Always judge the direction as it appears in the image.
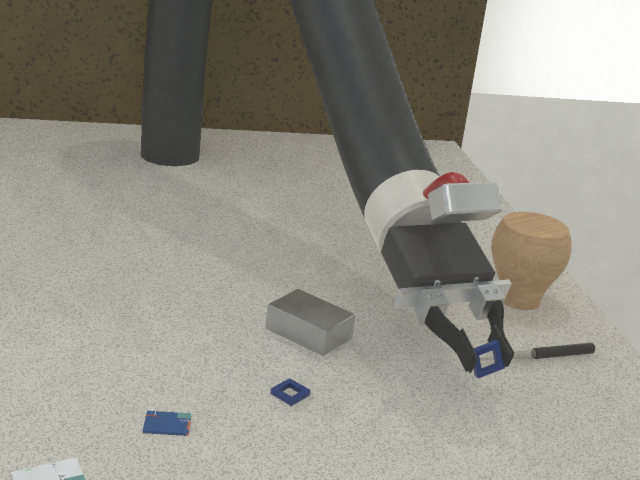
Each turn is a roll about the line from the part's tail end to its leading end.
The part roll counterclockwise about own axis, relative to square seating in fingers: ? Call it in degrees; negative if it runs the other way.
15
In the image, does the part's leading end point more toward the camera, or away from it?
Toward
